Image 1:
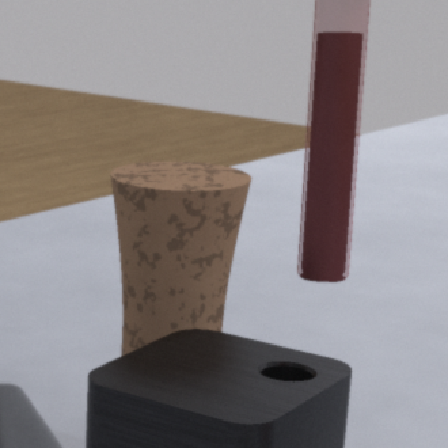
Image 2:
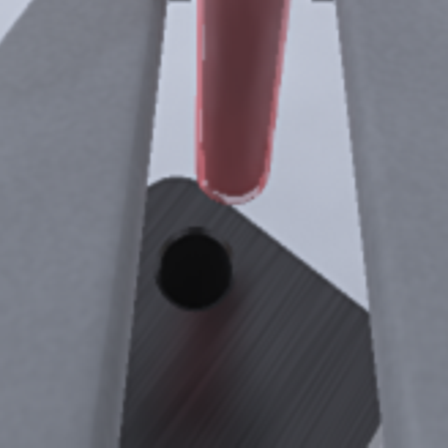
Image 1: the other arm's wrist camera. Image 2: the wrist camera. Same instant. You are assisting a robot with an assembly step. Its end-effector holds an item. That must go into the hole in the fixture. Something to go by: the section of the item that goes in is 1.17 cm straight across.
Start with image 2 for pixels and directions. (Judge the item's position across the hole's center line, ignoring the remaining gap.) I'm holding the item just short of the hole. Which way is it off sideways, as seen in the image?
Right.
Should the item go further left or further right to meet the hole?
left
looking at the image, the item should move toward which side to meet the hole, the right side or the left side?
the left side
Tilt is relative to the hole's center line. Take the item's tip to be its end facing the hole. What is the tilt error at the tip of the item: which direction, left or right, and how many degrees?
Right, 2°
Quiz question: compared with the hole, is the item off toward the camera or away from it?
Away from it
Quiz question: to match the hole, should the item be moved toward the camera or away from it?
Toward it
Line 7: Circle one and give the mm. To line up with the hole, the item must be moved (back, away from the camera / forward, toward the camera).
Forward, toward the camera, 5.8 mm
